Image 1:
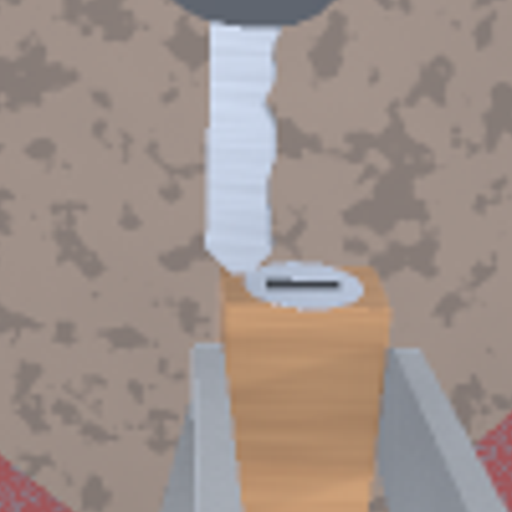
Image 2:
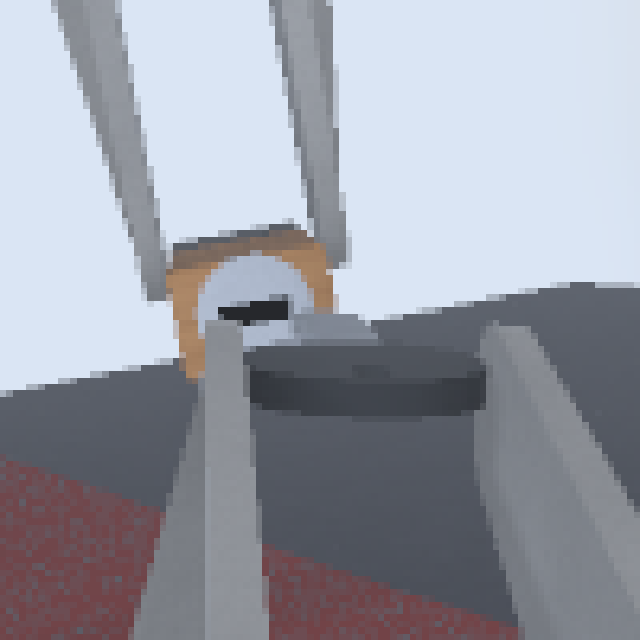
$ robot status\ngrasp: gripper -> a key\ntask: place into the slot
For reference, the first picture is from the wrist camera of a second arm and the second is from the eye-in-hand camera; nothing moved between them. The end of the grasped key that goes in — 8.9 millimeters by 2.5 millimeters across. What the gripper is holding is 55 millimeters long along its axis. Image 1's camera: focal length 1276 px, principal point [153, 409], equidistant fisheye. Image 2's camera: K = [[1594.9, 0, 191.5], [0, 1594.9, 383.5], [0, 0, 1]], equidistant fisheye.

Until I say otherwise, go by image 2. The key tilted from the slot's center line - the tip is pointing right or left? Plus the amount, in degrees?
left, 1°
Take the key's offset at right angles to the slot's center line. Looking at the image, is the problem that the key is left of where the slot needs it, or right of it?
It's right of it.
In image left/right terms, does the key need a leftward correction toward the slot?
Yes
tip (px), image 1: [241, 269]
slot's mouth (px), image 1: [303, 285]
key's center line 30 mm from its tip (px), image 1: [249, 33]
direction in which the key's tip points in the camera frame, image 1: [-0.01, 0.89, 0.47]
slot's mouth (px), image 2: [255, 312]
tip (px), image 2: [318, 321]
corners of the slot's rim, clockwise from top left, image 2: [217, 308], [289, 295], [293, 317], [221, 330]
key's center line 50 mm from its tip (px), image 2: [369, 388]
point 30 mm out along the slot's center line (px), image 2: [268, 343]
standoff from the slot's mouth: 0.09 cm
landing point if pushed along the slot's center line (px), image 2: [318, 320]
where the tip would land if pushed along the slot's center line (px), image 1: [241, 276]
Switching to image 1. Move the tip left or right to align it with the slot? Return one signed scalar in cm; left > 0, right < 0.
-0.78
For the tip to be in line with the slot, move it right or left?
right
